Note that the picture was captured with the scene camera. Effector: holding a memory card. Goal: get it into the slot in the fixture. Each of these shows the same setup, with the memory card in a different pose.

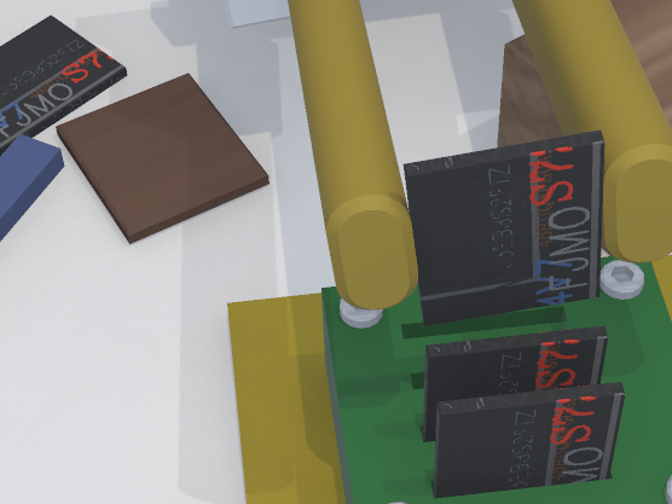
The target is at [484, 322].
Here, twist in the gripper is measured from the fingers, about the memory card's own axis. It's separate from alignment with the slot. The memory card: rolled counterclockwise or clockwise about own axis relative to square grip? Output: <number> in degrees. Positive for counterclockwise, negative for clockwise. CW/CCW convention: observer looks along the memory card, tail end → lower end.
-1
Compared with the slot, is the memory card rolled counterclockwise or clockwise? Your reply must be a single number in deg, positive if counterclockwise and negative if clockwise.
0
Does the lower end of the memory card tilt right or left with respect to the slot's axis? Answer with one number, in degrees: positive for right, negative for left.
5

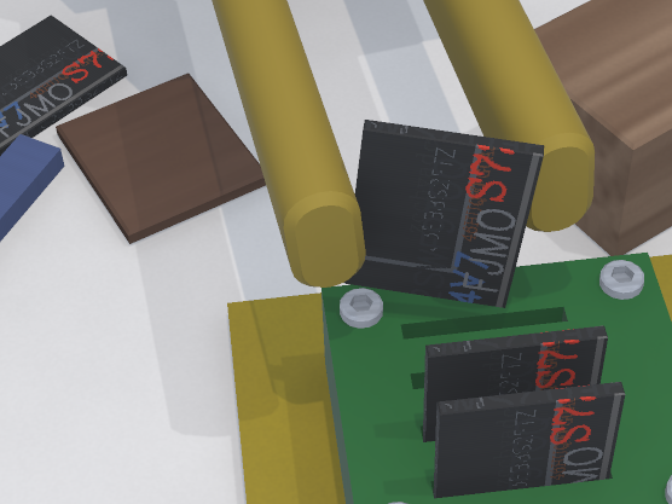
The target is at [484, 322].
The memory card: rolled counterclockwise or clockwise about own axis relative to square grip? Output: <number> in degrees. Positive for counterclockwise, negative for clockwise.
-21
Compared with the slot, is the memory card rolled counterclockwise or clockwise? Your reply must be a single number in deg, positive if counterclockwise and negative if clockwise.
-15
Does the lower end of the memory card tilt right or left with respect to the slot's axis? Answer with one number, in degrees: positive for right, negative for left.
-6

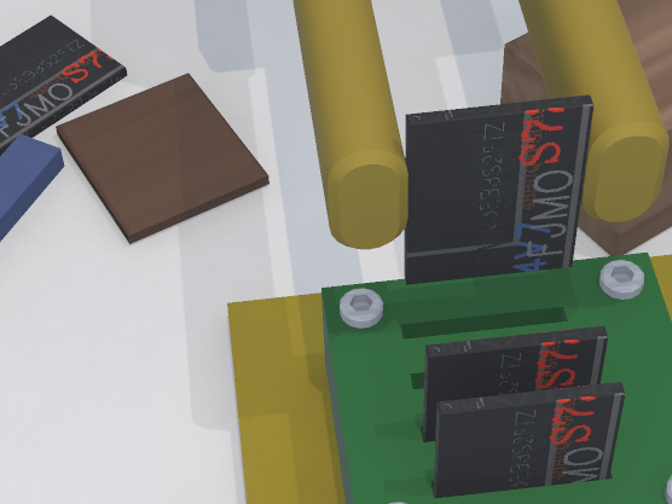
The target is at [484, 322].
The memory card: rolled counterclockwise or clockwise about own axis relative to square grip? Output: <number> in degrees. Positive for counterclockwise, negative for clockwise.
0
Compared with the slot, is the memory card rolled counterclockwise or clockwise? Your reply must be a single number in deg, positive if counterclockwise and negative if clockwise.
0
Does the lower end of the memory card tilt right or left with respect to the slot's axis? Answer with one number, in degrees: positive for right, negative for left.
0

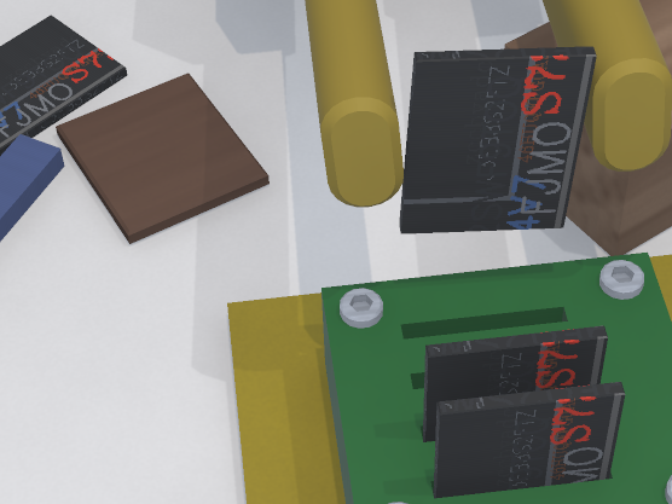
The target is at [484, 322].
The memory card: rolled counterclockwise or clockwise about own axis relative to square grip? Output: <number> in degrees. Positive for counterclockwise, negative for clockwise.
0
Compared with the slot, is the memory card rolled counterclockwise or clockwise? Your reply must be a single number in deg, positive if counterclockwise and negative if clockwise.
-2
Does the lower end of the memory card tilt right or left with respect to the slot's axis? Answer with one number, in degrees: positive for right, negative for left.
-3
